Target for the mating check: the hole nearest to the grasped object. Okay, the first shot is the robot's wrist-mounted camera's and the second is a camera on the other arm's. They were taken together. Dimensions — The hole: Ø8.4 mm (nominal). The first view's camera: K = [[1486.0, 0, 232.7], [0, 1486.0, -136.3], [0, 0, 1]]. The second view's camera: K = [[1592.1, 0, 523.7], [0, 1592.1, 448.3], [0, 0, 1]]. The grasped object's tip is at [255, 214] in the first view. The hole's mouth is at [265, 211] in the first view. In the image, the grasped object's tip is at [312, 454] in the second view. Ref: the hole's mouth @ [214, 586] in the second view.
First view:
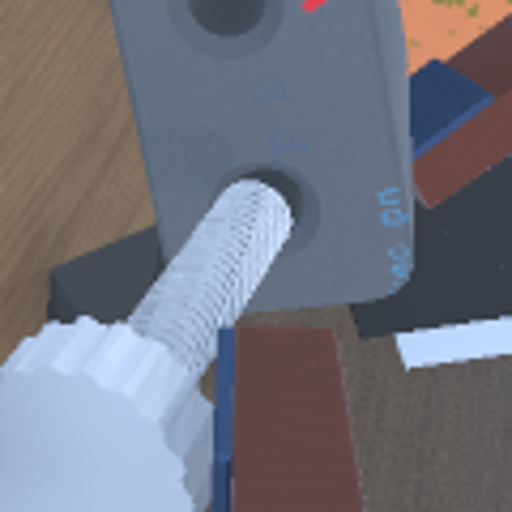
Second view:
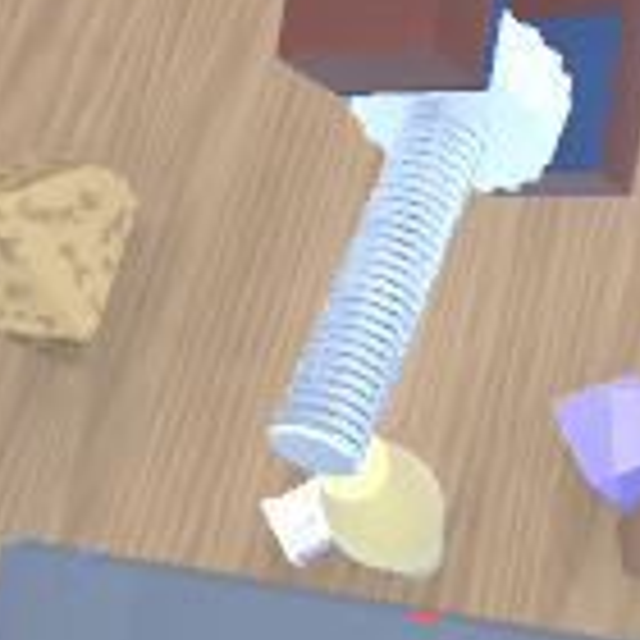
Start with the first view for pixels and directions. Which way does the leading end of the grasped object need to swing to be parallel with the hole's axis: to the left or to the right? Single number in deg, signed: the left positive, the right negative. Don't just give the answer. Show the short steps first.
Leading end at [255, 214]
30 mm back along its center line: [132, 394]
If it were straight, that would be at [225, 409]
The difference has a component of 94.8 px to the left
At about 12.32 px/mm, that's 94.8 / 12.32 = 7.7 mm
Its rear end leans asin(7.7 / 30) = 15° that way, so its leading end points to the right
So: 15
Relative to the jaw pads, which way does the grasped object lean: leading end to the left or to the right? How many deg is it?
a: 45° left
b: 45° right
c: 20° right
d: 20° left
c
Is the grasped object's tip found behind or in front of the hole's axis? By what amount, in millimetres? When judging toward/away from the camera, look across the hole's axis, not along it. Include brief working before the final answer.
The first view: leading end at [255, 214], hole at [265, 211]
The second view: leading end at [312, 454], hole at [214, 586]
Let g be the gap along the axis, d the offset away from the first view's camera, and s the offset to the right in the first view
s ≈ -0.9 mm
In the first view it looks 0.4 mm out along the axis: 0.51 g + 0.86 d = 0.4
In the second view it looks 11.9 mm out along the axis: 1.0 g - 0.05 d + 0.05 s = 11.9
Solving: g = 11.6 mm, d = -6.4 mm
So: 6.4 mm in front
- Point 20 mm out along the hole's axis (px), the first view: [249, 320]
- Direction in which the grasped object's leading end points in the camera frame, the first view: [0.35, -0.28, 0.89]
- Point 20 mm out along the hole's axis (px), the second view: [269, 350]
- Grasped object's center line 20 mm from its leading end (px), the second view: [395, 251]
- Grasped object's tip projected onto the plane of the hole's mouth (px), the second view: [280, 596]
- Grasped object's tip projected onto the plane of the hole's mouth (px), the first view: [264, 157]
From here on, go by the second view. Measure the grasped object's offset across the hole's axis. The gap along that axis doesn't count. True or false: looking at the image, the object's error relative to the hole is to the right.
True
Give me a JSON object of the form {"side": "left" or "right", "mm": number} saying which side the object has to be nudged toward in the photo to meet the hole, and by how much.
{"side": "left", "mm": 5.2}
